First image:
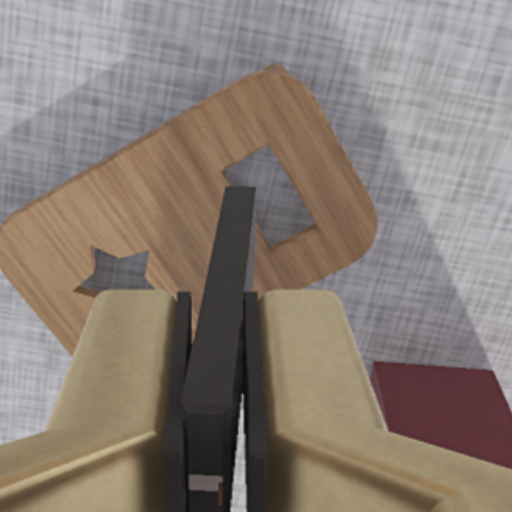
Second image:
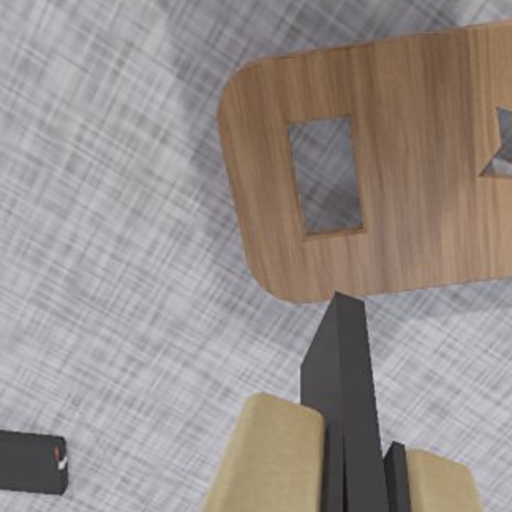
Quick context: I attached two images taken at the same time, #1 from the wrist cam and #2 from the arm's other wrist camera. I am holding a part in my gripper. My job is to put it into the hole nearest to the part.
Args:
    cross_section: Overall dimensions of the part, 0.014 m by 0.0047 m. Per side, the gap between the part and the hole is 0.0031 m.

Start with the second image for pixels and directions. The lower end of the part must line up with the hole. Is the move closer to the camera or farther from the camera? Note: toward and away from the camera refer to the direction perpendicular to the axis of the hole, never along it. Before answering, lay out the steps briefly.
The second image: tip at (331,332), hole at (326,180)
The first image: tip at (240,227), hole at (270,201)
Let g be the gap along the axis, d the offset away from the second image's camera, and s the offset to the right in the second image
s ≈ 1.8 mm
In the second image it looks 21.9 mm out along the axis: 0.31 g + 0.95 d - 0.02 s = 21.9
In the first image it looks 3.7 mm out along the axis: 0.4 g - 0.88 d + 0.23 s = 3.7
Solving: g = 34.4 mm, d = 11.9 mm
Answer: Closer
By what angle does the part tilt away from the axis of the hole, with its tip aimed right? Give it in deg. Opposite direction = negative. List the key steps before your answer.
Tip at (331,332)
20 mm back along its center line: (335,410)
If it were straight, that would be at (329,403)
The difference has a component of 6.3 px right
At about 7.6 px/mm, that's 6.3 / 7.6 = 0.8 mm
Its back end leans asin(0.8 / 20) = 2° that way, so its tip points left
Answer: -2
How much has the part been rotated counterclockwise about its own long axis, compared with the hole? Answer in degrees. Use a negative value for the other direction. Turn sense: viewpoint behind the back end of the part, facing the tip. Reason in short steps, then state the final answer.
Across its tip, its midline runs from (321,328) to (341,335)
Matched to the hole, that would run from (320,333) to (341,330)
So it's rolled about 31° clockwise
Answer: -31
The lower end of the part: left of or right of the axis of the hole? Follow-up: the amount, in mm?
Right, 1.8 mm
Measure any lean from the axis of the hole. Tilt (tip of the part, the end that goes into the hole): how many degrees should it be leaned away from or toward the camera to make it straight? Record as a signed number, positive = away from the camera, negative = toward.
3°
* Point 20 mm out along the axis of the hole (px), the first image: (273,247)
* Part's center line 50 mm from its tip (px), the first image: (212,423)
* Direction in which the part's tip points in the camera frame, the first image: [0.08, -0.47, 0.88]
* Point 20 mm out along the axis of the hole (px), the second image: (323,220)
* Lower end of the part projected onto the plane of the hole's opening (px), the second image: (333,245)
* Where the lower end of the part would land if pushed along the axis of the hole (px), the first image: (241,149)
